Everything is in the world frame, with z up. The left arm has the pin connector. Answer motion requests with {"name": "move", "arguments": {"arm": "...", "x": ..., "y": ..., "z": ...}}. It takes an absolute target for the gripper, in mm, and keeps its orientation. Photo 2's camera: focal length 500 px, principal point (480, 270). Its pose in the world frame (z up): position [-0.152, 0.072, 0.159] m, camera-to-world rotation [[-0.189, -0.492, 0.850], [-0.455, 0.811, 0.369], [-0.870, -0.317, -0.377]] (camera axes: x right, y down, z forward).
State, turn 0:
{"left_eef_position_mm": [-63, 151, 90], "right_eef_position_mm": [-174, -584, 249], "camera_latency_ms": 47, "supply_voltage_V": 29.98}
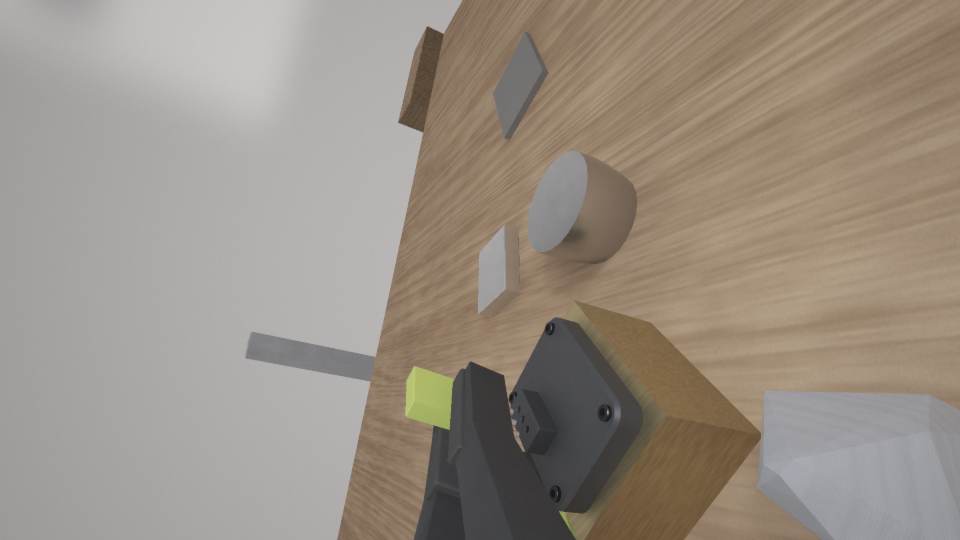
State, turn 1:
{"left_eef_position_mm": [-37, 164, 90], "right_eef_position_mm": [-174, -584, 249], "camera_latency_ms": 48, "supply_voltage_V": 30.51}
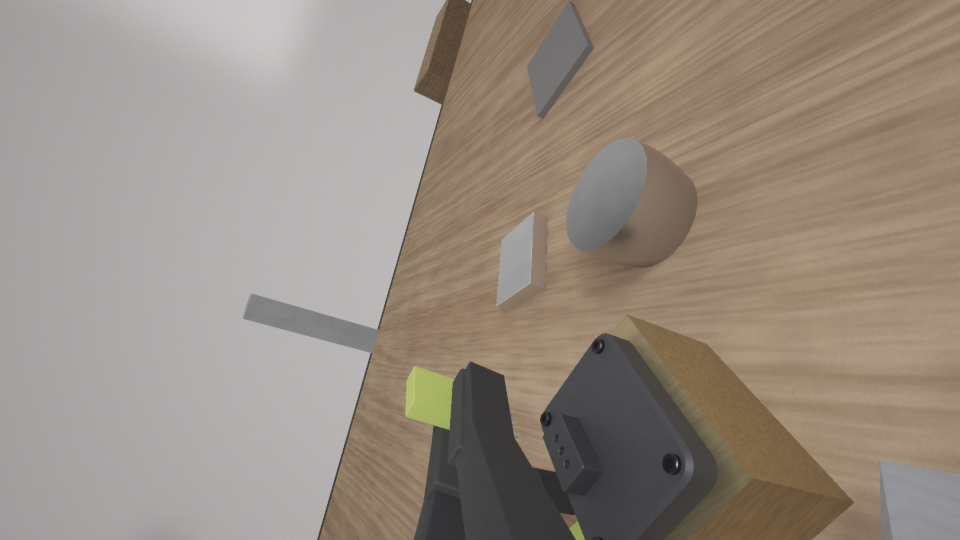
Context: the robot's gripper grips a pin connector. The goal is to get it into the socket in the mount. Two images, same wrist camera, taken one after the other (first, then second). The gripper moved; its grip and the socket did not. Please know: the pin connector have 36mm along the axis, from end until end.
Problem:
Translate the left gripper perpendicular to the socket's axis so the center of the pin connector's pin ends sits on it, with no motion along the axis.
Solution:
{"name": "move", "arguments": {"arm": "left", "x": -44, "y": 164, "z": 90}}
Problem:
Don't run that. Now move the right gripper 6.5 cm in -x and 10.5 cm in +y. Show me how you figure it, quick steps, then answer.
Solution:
Now at [-174, -584, 249]
Move by [-65, 105, 0]
x: -174 - 65 = -239
y: -584 + 105 = -479
z: 249 + 0 = 249
=> {"name": "move", "arguments": {"arm": "right", "x": -239, "y": -479, "z": 249}}
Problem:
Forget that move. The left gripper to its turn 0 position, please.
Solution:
{"name": "move", "arguments": {"arm": "left", "x": -63, "y": 151, "z": 90}}
